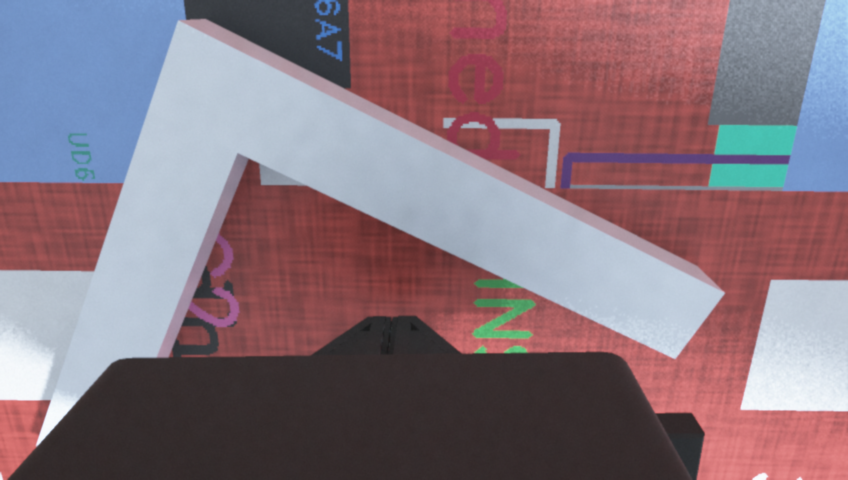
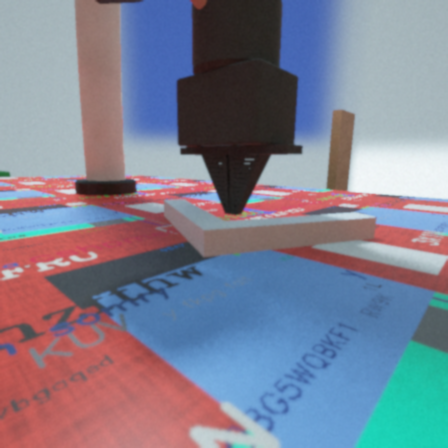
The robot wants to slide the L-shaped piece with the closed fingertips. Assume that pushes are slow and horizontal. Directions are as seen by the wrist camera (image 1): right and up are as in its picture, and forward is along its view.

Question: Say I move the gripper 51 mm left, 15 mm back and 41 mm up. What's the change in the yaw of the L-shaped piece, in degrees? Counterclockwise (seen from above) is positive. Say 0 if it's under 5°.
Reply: 0

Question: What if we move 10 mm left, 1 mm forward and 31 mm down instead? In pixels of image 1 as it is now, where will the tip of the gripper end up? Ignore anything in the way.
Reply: [349, 458]
